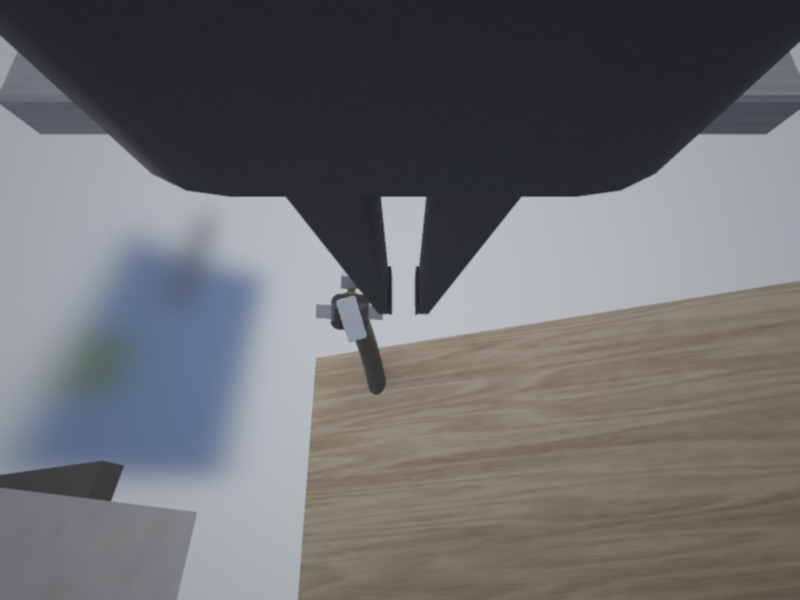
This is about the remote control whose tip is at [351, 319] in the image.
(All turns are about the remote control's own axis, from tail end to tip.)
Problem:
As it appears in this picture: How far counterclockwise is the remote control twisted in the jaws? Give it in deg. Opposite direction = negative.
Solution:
18.3

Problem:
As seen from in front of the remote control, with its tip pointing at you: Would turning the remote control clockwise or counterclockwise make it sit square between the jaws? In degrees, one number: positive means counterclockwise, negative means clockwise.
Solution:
-18.3

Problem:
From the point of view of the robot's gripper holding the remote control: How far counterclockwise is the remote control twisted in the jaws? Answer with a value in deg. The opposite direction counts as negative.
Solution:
-18.3

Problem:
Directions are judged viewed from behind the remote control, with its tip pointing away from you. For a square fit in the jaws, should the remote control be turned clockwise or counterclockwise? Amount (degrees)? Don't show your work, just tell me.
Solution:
counterclockwise, 18.3°
